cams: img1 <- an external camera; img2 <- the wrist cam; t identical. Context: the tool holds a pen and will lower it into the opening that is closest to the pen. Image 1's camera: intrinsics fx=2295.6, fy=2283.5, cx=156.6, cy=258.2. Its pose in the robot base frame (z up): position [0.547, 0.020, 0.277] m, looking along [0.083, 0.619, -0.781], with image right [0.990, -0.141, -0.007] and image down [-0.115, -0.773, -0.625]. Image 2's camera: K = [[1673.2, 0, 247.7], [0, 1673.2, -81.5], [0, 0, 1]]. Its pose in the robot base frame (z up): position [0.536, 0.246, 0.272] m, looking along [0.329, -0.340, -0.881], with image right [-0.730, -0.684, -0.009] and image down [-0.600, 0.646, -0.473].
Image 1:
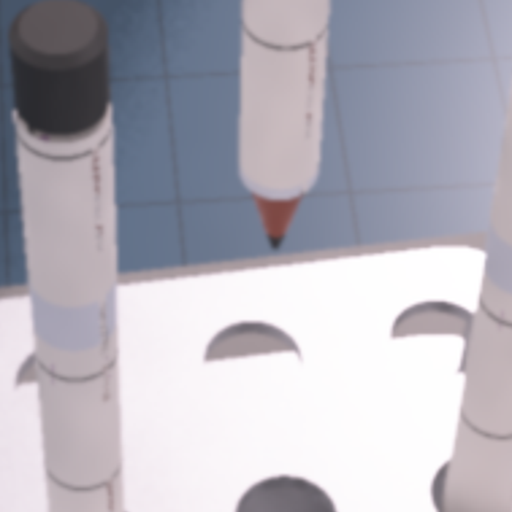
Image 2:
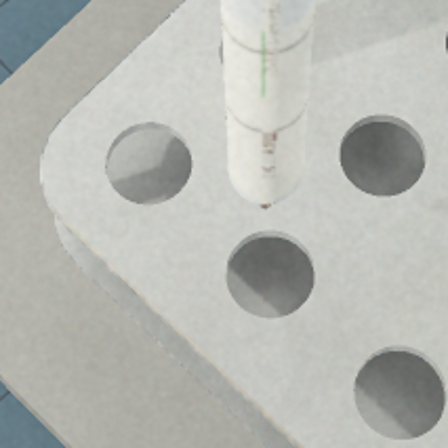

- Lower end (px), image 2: (265,205)
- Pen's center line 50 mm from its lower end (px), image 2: (267,56)
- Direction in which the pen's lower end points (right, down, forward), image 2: [0.01, 0.47, 0.88]
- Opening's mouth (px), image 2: (270,273)
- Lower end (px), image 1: (275,246)
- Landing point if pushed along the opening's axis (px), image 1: (269,364)
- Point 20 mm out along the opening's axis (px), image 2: (270,231)
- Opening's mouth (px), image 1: (253,359)

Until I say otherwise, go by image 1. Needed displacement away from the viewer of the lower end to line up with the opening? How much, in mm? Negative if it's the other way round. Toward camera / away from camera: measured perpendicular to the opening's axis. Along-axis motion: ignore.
0.6
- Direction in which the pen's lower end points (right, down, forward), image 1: [0.01, 0.62, 0.78]
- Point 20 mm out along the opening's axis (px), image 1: (257,264)
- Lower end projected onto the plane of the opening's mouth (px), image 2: (265,259)

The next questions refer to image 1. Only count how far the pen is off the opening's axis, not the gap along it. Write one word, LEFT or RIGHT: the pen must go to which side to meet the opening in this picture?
LEFT
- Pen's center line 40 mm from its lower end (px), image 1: (285,16)
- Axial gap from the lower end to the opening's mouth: 24.4 mm
